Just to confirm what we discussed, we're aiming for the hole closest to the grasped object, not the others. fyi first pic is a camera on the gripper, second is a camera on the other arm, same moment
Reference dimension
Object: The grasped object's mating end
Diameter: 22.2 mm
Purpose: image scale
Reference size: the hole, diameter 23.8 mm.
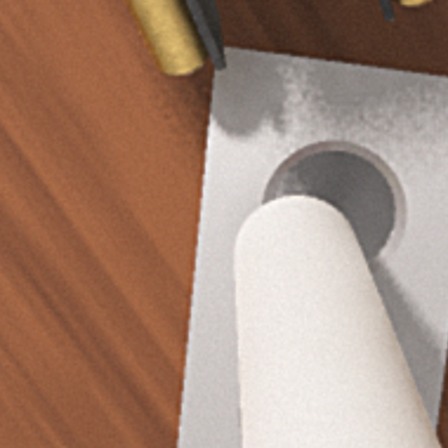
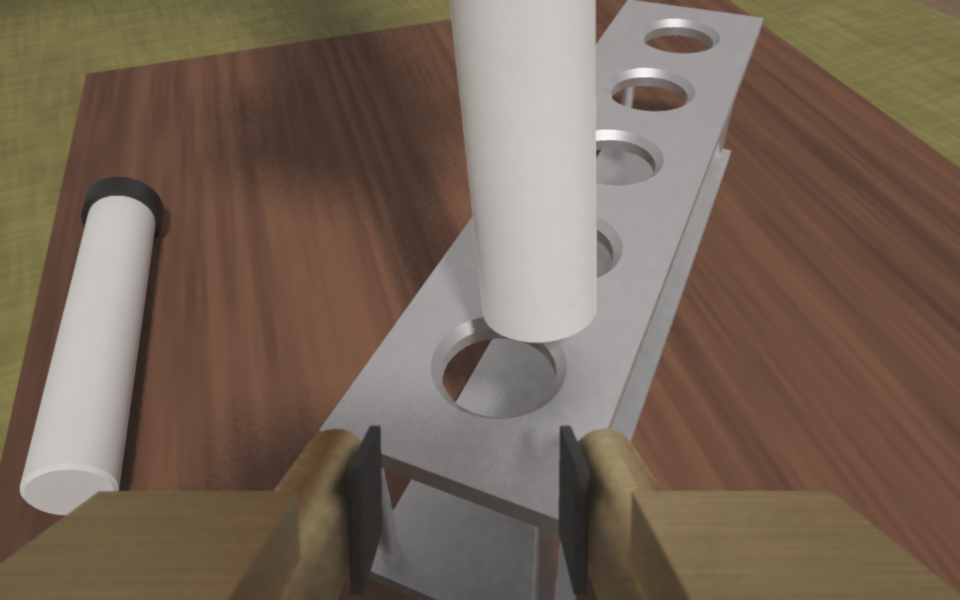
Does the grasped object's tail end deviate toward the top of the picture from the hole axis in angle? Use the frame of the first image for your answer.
no
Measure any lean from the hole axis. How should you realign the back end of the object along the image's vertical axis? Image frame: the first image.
Tilt it up
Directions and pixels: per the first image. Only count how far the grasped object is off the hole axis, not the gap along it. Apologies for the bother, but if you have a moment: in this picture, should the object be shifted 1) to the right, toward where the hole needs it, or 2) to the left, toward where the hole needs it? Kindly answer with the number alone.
1
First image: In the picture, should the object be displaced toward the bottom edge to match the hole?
No
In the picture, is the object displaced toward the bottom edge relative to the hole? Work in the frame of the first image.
Yes
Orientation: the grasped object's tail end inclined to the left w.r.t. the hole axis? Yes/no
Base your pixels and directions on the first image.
no
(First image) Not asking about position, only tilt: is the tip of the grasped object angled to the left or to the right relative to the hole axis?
left
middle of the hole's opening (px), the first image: [334, 213]
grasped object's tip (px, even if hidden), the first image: [296, 253]
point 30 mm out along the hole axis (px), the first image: [332, 236]
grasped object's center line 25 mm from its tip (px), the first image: [307, 302]
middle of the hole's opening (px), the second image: [498, 363]
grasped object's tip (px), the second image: [539, 312]
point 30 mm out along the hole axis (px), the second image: [496, 251]
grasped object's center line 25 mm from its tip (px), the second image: [533, 196]
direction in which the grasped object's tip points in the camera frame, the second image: [0.09, 0.83, 0.55]
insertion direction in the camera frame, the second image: [0.03, 0.72, 0.69]
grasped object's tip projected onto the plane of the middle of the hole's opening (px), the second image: [538, 349]
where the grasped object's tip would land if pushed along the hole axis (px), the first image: [299, 244]
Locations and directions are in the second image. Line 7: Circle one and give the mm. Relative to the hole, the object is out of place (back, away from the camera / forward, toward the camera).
Back, away from the camera, 4.1 mm
